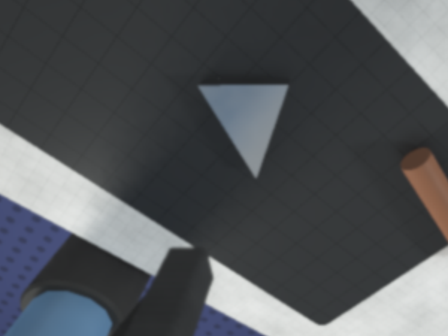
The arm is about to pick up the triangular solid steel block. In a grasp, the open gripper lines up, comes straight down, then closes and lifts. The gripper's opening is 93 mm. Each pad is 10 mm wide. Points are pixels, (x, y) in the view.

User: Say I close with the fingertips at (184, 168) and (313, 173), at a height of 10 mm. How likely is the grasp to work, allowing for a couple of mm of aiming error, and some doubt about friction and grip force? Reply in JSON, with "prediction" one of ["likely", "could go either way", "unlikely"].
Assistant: {"prediction": "could go either way"}
